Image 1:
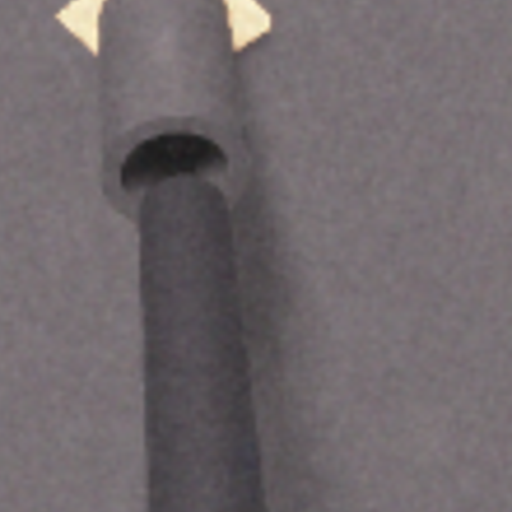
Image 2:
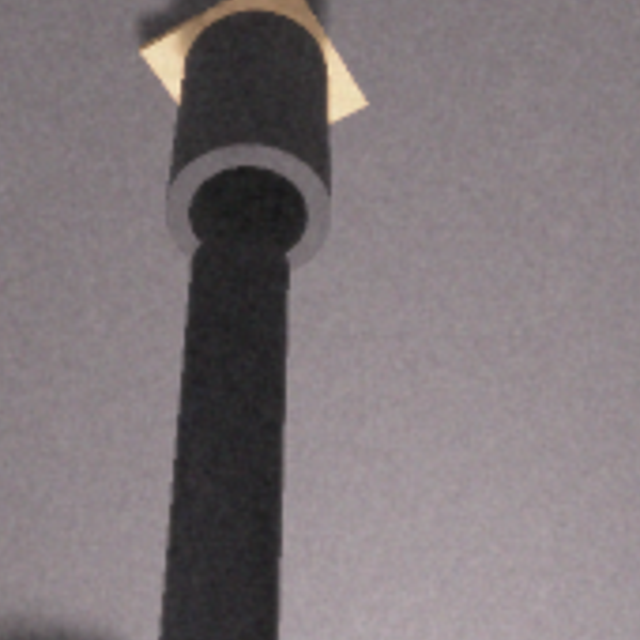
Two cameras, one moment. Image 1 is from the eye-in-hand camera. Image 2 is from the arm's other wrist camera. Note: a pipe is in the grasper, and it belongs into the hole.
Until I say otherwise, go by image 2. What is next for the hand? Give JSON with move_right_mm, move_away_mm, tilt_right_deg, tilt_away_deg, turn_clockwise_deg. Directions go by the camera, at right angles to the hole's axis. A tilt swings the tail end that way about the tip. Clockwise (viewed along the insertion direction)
{"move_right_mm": 0.4, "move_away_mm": -0.7, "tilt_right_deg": 0, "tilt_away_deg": -10, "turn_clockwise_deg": 0}
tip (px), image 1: x=183, y=213
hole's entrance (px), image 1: x=175, y=173
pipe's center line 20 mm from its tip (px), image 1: x=195, y=372
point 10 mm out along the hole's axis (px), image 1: x=181, y=257
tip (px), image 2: x=240, y=265
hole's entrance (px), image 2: x=248, y=216
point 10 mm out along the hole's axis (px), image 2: x=244, y=294
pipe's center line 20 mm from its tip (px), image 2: x=228, y=477
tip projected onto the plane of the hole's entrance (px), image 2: x=242, y=222
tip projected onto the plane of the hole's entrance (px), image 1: x=179, y=167
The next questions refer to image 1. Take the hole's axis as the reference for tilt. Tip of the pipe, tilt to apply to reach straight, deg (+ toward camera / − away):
10°
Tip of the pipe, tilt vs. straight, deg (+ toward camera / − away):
-10°
